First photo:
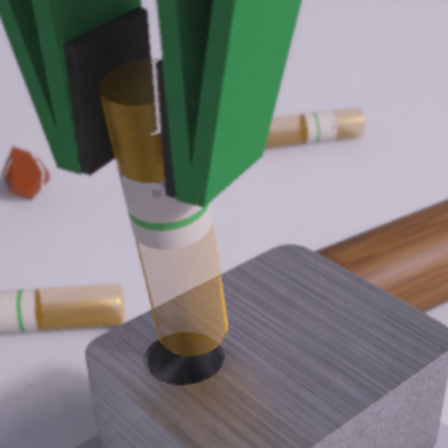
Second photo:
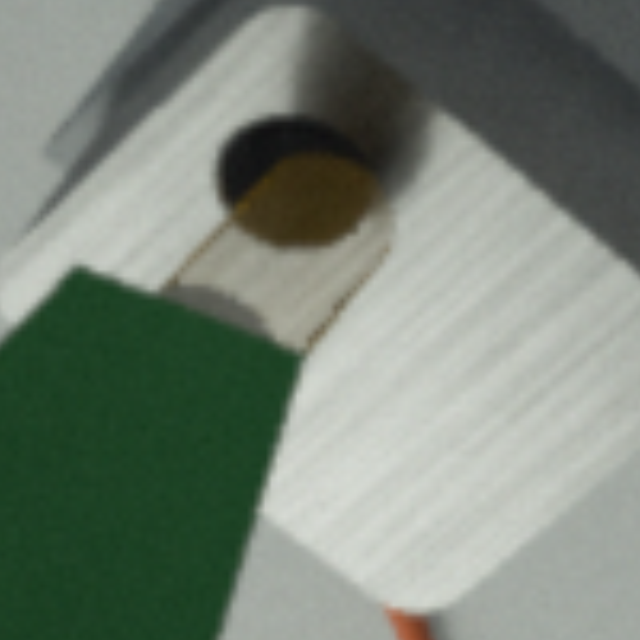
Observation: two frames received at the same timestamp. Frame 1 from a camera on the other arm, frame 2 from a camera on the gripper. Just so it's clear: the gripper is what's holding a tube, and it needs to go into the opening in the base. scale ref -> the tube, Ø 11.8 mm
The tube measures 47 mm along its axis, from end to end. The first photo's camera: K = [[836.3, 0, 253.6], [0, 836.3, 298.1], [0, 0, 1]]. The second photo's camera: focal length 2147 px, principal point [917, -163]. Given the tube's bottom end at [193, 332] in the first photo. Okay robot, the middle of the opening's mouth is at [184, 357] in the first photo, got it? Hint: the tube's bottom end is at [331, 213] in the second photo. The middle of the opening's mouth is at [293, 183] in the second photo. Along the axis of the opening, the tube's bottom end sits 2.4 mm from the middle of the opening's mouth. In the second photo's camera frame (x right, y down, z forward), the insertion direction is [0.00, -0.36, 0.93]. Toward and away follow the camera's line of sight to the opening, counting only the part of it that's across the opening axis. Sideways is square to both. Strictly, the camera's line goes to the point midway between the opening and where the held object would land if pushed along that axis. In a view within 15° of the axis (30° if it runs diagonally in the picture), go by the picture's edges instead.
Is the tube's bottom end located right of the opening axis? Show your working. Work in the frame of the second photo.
Tip at [331, 213], opening at [293, 183]
Gap along the axis ≈ 2.4 mm
Pushed straight in, it lands at [338, 198]
Its miss has a component of 47.0 px right
Scale that way ≈ 12.06 px/mm
Offset = 47.0 / 12.06 = 3.9 mm
Answer: Yes
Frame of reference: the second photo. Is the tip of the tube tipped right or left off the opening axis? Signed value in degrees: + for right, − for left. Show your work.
Tip at [331, 213]
10 mm back along its center line: [280, 270]
If it were straight, that would be at [298, 279]
The difference has a component of 20.4 px left
At about 12.86 px/mm, that's 20.4 / 12.86 = 1.6 mm
Its back end leans asin(1.6 / 10) = 9° that way, so its tip points right
Answer: 9
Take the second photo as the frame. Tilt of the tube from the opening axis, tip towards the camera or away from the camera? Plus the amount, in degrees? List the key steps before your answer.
Tip at [331, 213]
10 mm back along its center line: [280, 270]
If it were straight, that would be at [298, 279]
The difference has a component of 0.2 px towards the camera
At about 10.65 px/mm, that's 0.2 / 10.65 = 0.0 mm
Its back end leans asin(0.0 / 10) = 0° that way
Answer: 0°
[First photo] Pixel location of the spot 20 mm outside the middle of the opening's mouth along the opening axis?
[177, 256]
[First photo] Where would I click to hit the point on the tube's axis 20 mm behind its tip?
[175, 240]
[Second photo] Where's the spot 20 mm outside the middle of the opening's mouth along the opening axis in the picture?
[221, 318]
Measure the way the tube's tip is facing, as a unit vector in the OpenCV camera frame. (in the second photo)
[0.14, -0.29, 0.95]
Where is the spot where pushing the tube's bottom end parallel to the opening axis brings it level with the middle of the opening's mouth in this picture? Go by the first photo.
[194, 343]
